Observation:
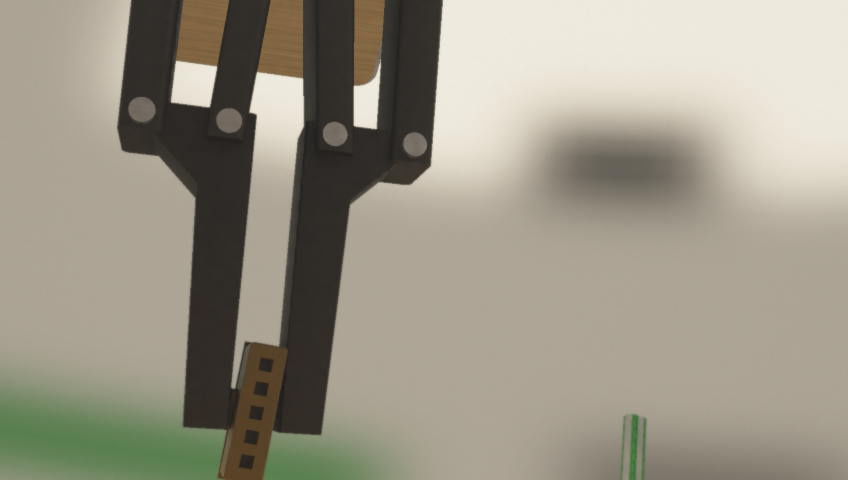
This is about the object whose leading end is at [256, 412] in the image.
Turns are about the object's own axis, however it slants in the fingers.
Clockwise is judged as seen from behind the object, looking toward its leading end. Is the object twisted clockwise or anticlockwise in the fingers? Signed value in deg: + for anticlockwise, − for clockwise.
6
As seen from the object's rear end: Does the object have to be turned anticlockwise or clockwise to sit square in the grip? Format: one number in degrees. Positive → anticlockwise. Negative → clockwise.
-6
